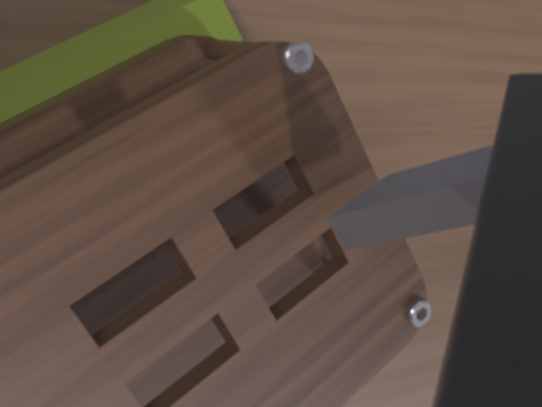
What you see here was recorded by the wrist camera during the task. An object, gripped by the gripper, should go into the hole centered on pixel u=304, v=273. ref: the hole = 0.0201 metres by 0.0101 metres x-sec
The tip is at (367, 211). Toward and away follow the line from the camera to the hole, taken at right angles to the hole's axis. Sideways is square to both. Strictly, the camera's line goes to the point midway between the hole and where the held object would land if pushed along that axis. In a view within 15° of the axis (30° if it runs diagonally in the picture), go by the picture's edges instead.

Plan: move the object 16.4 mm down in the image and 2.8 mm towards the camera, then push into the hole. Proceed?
No. Tilt the object's back end 15° down in the image and 9° away from the camera, pivoting on its tip. Twist it 4° counterclockwise, as seen from its back end. Then make that move, and slide it straight in.

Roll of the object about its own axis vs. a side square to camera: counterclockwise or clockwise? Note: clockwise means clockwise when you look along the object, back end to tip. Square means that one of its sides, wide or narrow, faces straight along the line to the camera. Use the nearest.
counterclockwise

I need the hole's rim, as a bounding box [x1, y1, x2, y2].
[255, 227, 348, 321]

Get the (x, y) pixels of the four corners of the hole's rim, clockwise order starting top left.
(255, 284), (330, 227), (348, 262), (276, 321)

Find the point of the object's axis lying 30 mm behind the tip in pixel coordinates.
(453, 190)

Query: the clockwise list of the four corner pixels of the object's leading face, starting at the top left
(326, 217), (387, 174), (405, 205), (346, 250)

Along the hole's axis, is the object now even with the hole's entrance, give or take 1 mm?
no

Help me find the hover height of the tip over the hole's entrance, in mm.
9.4 mm

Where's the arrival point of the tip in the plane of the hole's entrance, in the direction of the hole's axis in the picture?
(341, 204)
